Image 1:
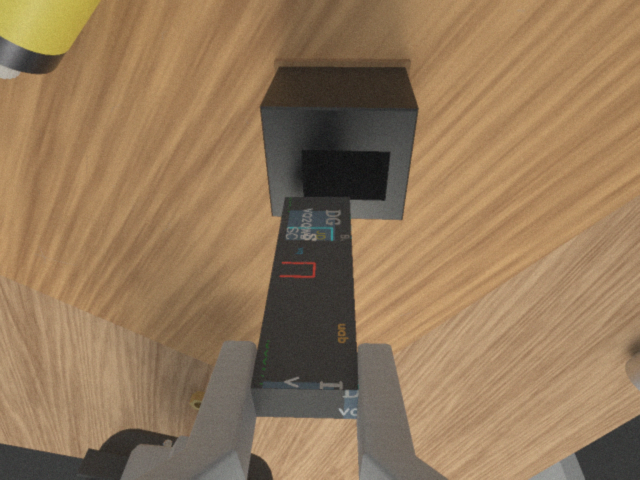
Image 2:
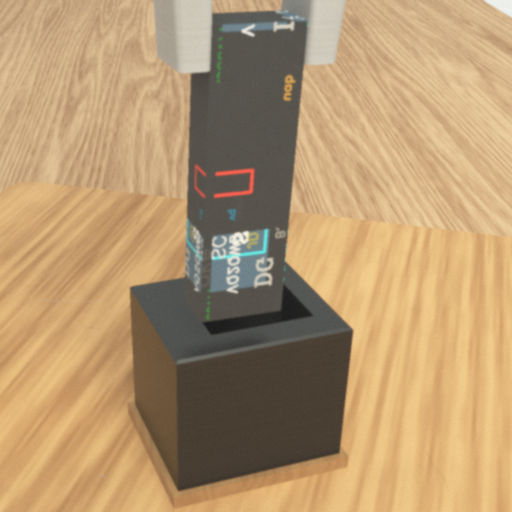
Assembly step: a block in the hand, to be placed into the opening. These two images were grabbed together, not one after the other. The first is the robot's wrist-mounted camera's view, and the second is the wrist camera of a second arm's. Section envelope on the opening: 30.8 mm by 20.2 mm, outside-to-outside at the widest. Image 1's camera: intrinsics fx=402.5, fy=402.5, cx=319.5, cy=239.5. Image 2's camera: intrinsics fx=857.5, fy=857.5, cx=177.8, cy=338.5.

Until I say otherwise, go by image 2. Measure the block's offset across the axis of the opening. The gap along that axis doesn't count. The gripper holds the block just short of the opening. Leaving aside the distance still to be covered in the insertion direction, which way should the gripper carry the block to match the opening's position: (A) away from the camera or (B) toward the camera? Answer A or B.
A
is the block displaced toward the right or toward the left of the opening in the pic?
toward the left
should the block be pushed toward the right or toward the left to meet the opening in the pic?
toward the right
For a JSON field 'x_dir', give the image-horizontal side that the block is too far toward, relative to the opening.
left
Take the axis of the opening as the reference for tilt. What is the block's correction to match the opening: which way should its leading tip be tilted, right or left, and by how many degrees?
Right, 2 degrees
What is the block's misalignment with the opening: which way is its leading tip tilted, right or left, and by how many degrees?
Left, 2 degrees
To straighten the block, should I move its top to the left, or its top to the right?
Top to the left
